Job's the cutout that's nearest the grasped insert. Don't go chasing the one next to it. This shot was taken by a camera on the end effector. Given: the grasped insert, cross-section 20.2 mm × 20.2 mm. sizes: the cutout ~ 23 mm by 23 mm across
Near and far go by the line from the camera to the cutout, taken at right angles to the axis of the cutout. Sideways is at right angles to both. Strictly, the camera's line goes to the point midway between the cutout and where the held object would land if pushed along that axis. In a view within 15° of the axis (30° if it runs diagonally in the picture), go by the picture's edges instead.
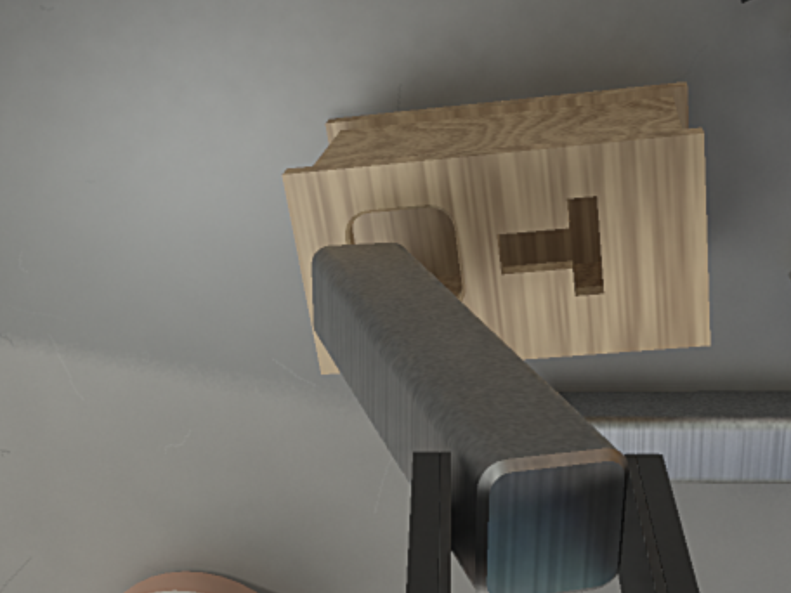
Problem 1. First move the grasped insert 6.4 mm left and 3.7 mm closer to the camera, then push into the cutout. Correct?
Not yet. That move goes the wrong way. Swing the grasped insert's back end 19° left and 14° farther from the camera, pivoting on its tip. Roll it 9° counterclockwise, as seen from its back end. Shift the grasped insert 6.4 mm right and 3.7 mm closer to the camera. Then slide it straight in.
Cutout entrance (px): [405, 262]
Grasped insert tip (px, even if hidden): [359, 290]
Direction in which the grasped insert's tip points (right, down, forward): [-0.31, -0.38, 0.87]
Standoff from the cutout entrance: 15.7 mm
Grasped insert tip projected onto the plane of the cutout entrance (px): [372, 264]
